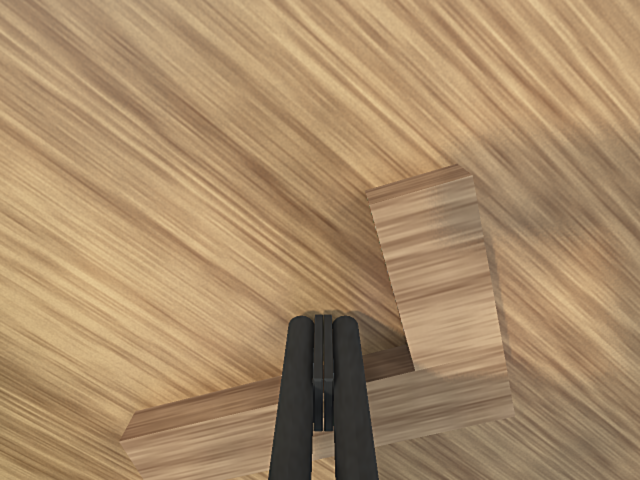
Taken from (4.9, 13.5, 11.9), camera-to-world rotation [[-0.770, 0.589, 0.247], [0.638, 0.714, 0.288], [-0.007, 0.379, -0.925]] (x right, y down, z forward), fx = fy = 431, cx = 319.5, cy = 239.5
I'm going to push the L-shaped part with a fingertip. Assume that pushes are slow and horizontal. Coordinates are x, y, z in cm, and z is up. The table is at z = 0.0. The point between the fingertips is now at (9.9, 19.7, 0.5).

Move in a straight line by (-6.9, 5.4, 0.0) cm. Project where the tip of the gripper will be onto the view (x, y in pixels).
(605, 331)

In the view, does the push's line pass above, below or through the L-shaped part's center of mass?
Above it

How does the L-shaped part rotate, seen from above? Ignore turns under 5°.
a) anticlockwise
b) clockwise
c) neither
b
